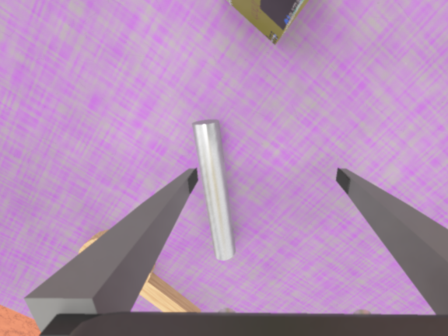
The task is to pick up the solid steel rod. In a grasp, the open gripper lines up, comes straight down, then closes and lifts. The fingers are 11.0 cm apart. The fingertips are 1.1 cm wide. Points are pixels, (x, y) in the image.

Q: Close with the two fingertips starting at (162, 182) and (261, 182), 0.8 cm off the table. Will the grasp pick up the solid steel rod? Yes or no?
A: Yes
